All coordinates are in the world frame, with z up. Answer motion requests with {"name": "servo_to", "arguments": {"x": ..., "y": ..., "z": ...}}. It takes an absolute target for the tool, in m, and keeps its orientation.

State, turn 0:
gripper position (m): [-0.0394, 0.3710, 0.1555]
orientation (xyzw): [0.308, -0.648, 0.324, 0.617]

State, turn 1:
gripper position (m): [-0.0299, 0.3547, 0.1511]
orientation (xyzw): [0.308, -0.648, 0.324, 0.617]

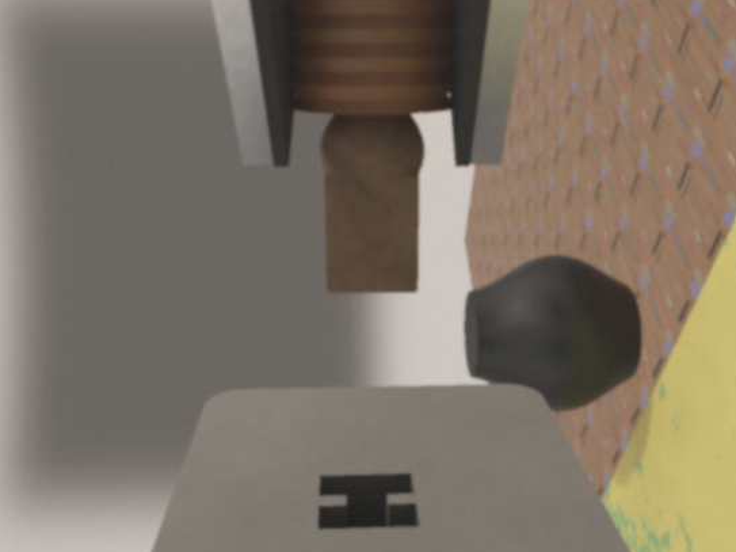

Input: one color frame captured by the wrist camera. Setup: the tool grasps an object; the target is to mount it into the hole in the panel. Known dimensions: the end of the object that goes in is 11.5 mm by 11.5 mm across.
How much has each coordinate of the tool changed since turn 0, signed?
[0.0095, -0.0163, -0.0044]
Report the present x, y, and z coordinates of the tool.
[-0.0299, 0.3547, 0.1511]
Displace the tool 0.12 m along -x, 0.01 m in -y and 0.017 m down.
{"name": "servo_to", "arguments": {"x": -0.1499, "y": 0.3447, "z": 0.1341}}
